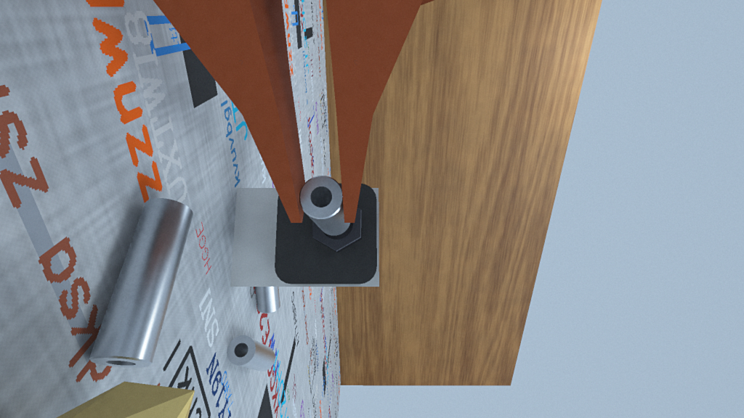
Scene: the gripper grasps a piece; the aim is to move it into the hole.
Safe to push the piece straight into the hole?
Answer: Yes. It's lined up and straight, so slide it straight in.
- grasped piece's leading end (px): x=334, y=219
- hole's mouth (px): x=336, y=223
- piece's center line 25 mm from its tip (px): x=329, y=210
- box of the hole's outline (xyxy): [320, 207, 353, 239]
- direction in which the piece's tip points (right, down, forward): [0.00, 0.19, 0.98]

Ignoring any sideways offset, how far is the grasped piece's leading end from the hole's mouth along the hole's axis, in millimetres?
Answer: Unclear from nearly end-on: roughly 11 to 33 mm. A look from the side would settle it.
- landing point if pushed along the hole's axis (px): x=336, y=223
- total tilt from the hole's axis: 0°
